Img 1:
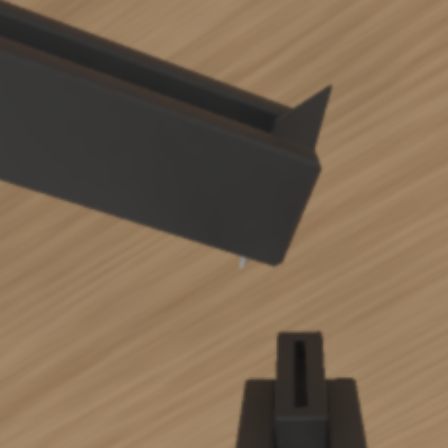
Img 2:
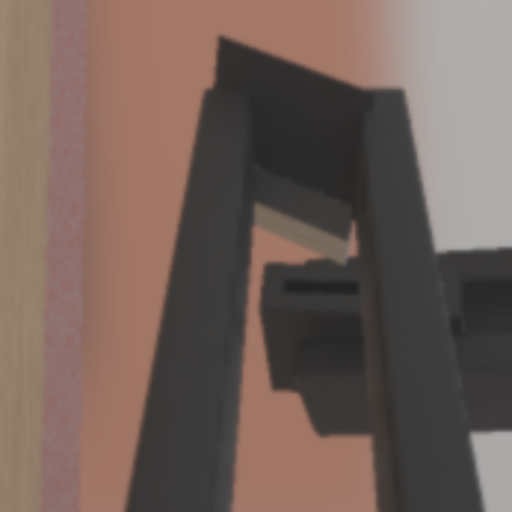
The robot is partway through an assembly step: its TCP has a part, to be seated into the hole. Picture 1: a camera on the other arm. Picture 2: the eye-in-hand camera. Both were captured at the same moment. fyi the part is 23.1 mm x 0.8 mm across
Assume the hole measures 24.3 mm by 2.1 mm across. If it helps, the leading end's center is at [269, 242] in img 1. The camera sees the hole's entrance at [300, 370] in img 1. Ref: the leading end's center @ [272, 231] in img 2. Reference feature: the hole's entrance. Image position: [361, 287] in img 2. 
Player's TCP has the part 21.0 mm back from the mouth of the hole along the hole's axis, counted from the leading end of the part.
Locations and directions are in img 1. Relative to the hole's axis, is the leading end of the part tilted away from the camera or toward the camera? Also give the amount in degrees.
10° away
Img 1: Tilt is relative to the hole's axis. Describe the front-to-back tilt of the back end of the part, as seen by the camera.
Leaning toward the camera
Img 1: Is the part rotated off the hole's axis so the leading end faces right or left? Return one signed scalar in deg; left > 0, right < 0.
+14
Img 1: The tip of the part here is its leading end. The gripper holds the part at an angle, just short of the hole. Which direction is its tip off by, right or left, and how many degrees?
Left, 14 degrees
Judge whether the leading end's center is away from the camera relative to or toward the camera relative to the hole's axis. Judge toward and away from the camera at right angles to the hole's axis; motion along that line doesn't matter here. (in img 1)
Away
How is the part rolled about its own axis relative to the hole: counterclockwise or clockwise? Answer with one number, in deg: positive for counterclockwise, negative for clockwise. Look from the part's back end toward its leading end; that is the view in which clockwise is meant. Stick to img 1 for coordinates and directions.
-24
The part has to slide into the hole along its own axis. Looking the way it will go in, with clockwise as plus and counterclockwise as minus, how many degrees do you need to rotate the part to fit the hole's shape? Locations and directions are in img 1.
-24°
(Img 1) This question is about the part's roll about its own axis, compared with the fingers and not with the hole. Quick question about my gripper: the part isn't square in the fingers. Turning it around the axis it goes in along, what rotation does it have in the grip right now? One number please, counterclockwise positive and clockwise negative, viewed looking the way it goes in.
-28°
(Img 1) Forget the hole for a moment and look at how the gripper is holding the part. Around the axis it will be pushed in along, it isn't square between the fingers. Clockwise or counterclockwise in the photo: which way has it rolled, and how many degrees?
clockwise, 28 degrees
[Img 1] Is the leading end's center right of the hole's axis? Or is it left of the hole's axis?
Left
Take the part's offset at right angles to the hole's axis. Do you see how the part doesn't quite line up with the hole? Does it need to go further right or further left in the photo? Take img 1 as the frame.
It needs to go further right.
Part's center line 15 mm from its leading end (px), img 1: [287, 170]
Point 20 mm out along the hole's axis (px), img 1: [299, 271]
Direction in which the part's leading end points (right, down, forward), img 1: [-0.23, 0.76, 0.61]
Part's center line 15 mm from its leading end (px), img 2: [284, 144]
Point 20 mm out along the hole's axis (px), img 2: [356, 206]
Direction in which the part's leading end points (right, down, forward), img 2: [-0.11, 0.86, 0.50]
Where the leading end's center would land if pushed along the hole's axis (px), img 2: [283, 315]
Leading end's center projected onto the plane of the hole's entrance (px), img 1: [272, 340]
